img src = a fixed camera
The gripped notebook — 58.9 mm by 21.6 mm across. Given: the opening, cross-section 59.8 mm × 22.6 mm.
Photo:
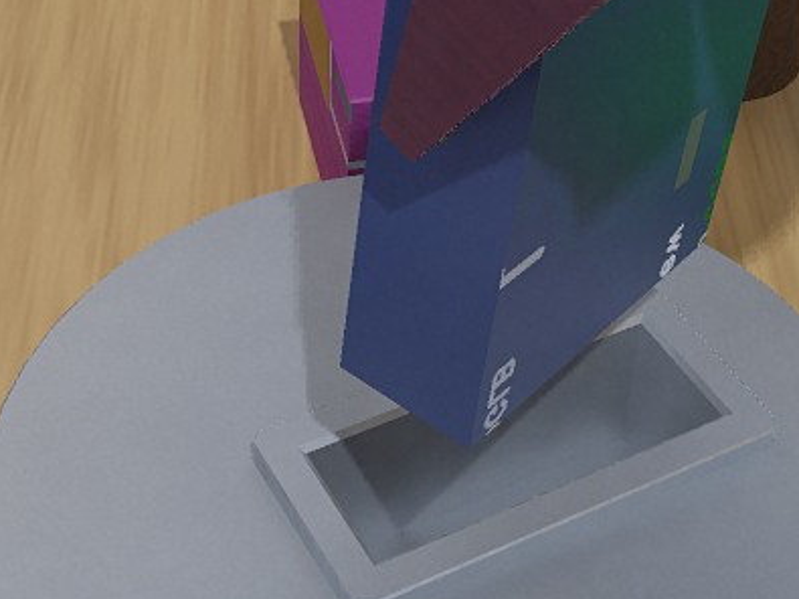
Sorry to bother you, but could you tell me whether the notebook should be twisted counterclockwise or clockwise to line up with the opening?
Clockwise

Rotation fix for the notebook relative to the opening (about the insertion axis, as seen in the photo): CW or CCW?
CW

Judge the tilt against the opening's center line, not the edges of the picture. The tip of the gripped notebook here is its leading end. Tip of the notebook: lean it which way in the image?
Right

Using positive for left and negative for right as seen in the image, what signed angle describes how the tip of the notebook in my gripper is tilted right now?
4°

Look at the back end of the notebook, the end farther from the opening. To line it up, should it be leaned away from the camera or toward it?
Toward it

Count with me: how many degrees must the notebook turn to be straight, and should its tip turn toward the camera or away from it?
3 degrees, away from the camera.

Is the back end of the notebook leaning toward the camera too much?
No
